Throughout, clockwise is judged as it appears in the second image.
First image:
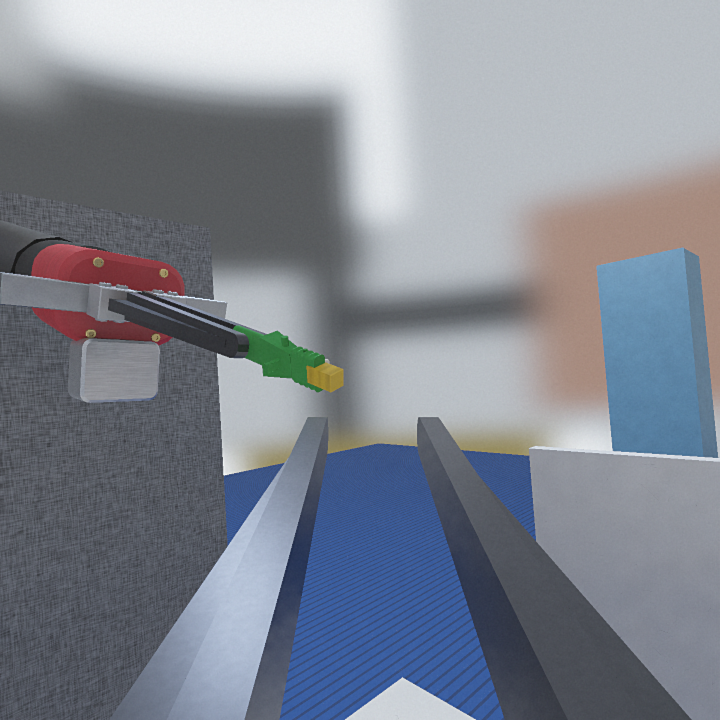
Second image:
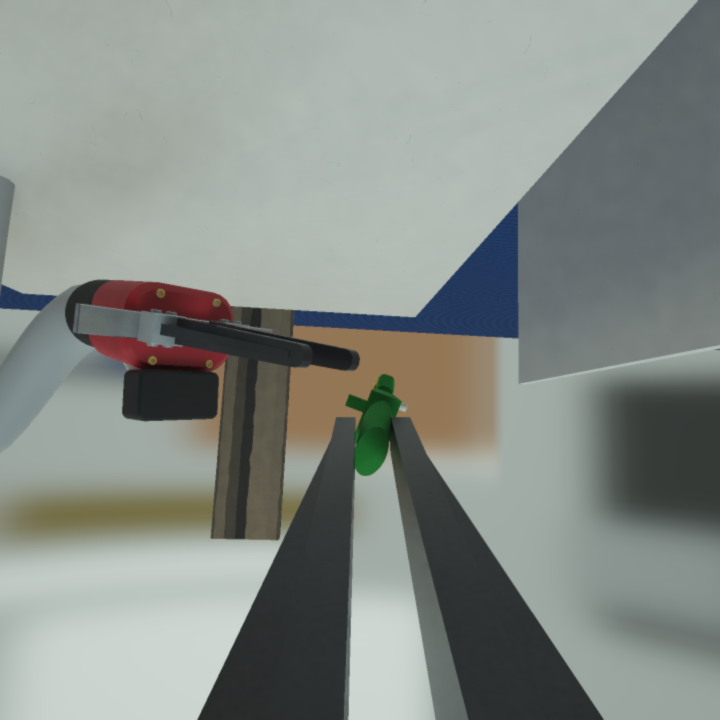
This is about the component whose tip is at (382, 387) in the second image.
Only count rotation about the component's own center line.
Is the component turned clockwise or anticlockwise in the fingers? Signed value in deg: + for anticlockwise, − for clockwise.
-20

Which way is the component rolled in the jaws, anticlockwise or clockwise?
Clockwise

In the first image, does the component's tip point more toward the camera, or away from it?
Toward
